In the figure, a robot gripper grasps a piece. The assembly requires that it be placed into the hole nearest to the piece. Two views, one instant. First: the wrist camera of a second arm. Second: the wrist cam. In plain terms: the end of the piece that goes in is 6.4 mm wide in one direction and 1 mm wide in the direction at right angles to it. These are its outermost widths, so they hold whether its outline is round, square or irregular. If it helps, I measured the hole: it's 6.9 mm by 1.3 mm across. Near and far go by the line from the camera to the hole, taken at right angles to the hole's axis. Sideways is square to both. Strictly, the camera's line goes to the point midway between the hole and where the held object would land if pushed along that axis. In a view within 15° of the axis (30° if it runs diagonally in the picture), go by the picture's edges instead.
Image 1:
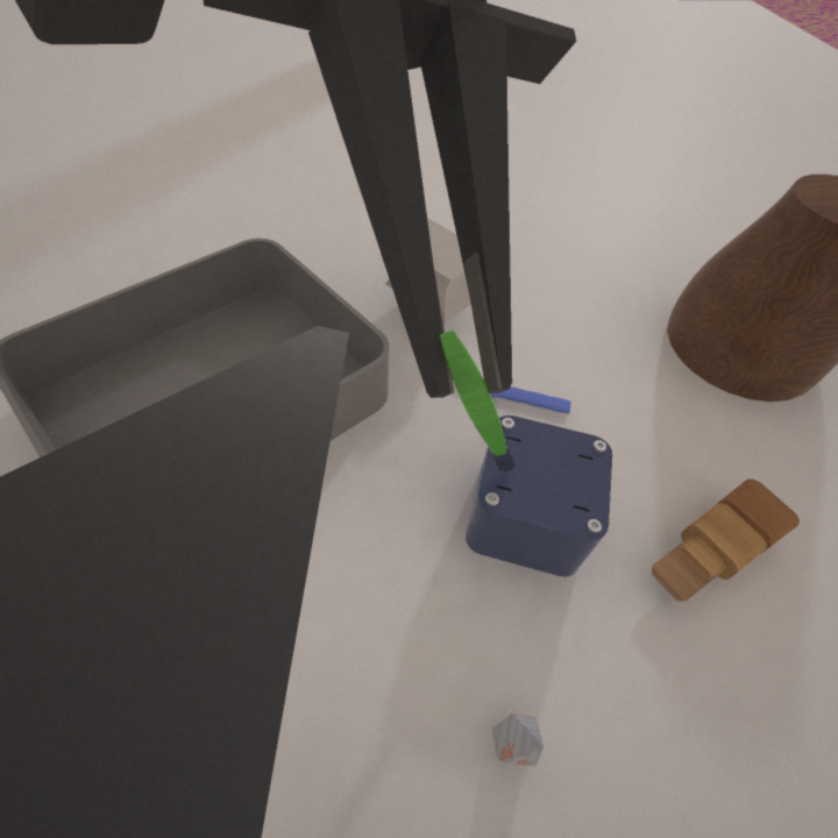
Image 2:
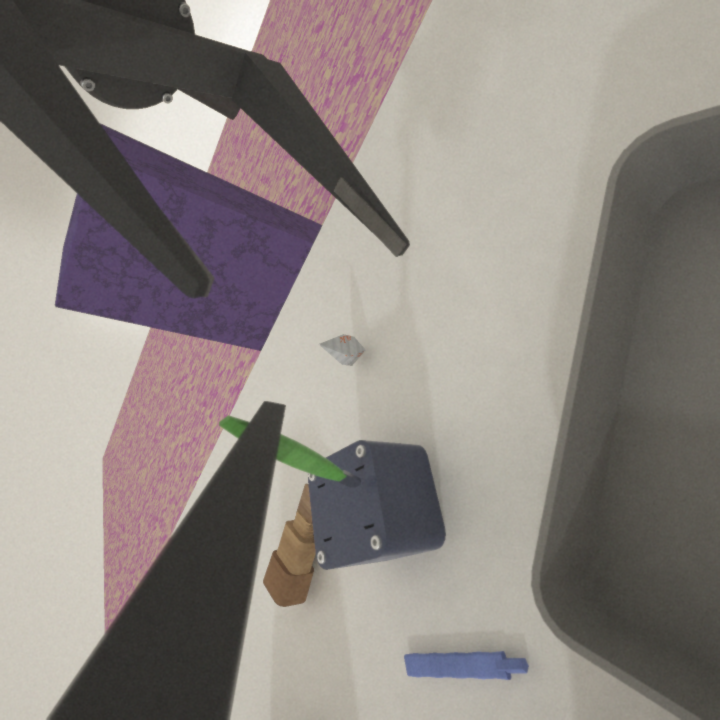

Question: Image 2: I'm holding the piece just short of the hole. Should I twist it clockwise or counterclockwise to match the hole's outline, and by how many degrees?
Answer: Clockwise, 20 degrees.
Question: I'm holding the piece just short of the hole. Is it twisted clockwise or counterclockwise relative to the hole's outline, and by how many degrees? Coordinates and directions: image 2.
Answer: Counterclockwise, 20 degrees.
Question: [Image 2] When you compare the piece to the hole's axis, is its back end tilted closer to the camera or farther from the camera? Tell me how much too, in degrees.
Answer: 20° closer
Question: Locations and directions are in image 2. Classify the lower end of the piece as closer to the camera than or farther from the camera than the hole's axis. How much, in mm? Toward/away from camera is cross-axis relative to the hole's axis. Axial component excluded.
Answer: 1.5 mm closer
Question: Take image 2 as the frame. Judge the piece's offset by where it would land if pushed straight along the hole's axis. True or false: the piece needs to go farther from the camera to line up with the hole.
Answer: True
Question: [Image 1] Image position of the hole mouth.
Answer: (503, 488)
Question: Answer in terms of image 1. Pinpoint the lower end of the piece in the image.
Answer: (508, 470)
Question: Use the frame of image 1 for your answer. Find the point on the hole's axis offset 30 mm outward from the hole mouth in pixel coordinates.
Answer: (521, 442)
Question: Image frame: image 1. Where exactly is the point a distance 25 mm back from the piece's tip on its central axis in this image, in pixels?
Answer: (493, 436)
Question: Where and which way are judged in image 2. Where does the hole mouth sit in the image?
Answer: (359, 468)
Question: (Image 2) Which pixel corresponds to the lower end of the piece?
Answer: (358, 485)
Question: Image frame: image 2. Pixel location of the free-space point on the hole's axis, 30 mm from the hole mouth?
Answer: (300, 466)
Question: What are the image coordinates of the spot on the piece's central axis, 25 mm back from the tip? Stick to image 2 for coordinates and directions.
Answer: (326, 469)
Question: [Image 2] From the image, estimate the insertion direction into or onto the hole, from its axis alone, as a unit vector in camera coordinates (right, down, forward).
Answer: [0.77, 0.18, 0.62]
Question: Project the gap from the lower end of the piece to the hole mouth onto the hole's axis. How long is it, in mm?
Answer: 1.7 mm
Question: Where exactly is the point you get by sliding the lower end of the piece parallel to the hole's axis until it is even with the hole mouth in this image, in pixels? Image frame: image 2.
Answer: (361, 485)
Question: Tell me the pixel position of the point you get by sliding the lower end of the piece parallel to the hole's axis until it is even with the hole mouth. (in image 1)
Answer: (507, 472)
